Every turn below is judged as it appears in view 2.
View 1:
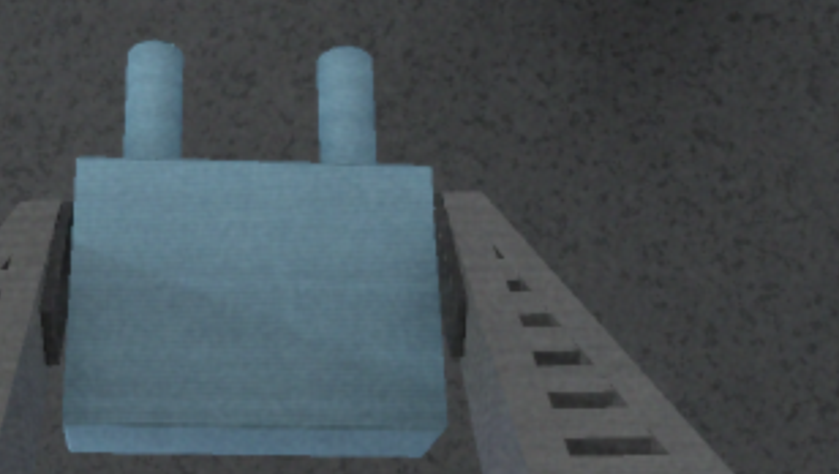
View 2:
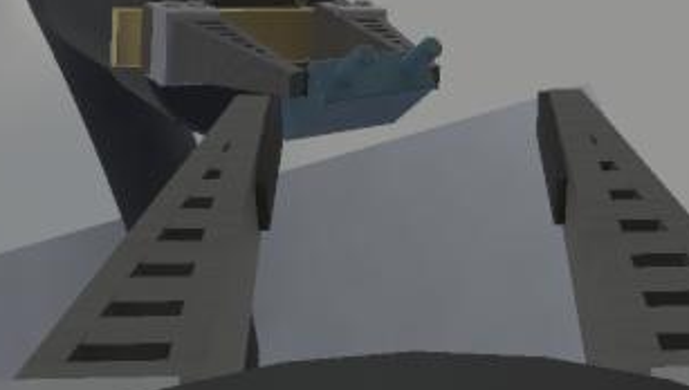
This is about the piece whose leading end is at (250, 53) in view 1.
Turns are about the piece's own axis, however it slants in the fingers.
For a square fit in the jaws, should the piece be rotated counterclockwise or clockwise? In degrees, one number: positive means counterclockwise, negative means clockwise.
-5
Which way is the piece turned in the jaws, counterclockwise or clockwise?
Counterclockwise
